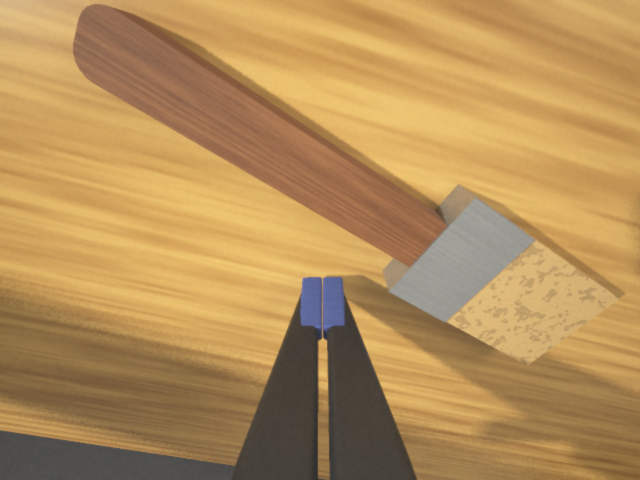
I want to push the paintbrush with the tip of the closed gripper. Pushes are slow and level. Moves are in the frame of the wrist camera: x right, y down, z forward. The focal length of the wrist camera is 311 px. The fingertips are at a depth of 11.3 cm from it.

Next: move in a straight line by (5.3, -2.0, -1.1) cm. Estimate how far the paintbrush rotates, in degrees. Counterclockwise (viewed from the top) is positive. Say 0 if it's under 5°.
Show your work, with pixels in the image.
The push goes from (322, 283) to (483, 228).
In the image, it goes mostly right.
The center of mass is at (416, 234).
The push's line passes below the center of mass.
Pushing right, below the center of mass, turns it counterclockwise.
Answer: 10

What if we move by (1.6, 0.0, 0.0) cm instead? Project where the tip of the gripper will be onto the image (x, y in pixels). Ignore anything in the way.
(367, 283)
